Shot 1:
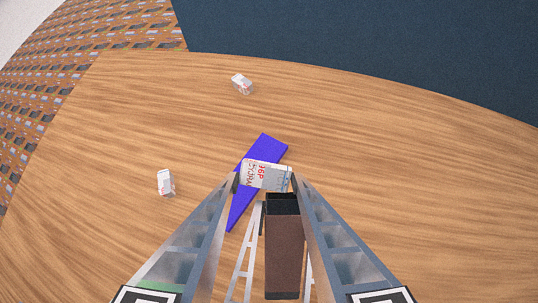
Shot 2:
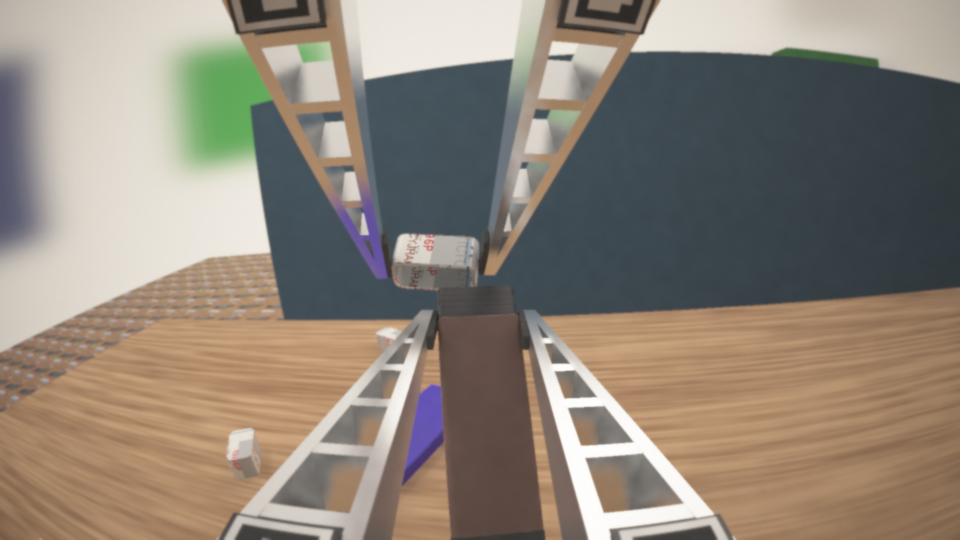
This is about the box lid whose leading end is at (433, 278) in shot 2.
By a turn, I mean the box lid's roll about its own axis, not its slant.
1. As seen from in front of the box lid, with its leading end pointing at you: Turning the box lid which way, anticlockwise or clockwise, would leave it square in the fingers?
Clockwise
